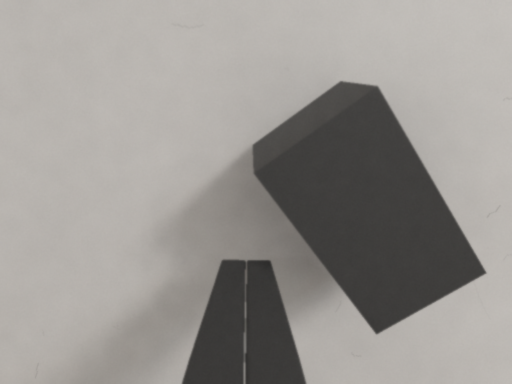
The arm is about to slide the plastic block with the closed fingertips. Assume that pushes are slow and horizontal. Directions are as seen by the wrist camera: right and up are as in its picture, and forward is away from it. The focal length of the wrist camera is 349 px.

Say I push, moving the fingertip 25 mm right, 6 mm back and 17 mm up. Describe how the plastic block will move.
It slides along with almost no turn.

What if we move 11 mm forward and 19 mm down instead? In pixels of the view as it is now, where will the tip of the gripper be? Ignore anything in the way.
(247, 327)

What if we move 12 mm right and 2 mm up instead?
(289, 269)
